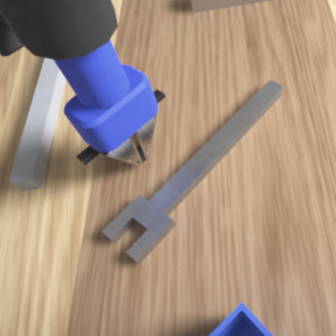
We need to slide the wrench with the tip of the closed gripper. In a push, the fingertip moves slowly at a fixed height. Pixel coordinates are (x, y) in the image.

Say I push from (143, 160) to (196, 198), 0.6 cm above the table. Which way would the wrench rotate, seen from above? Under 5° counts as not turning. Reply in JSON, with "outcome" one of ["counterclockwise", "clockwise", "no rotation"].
{"outcome": "counterclockwise"}

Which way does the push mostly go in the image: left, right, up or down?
right
